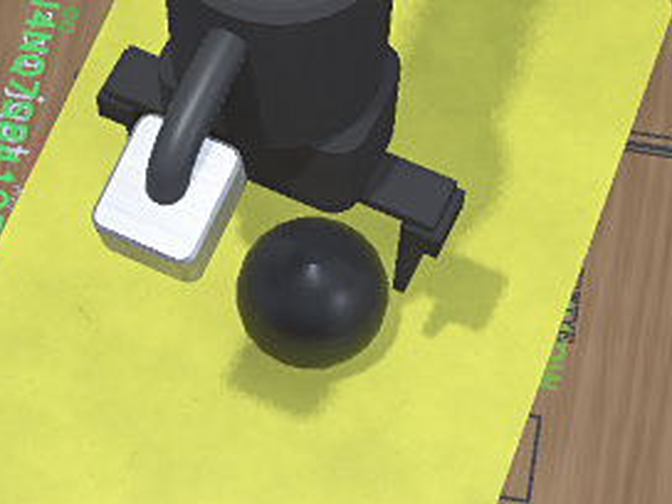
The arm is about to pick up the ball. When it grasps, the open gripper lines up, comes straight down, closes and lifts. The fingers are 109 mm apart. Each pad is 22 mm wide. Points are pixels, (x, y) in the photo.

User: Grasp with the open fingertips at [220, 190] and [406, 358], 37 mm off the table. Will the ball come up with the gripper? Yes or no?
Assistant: Yes
